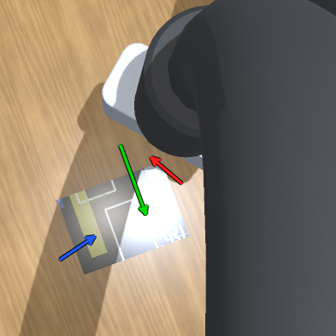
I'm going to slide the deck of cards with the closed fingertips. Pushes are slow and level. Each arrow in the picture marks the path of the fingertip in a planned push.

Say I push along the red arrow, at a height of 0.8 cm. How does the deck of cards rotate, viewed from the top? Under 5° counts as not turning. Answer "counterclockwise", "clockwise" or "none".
counterclockwise
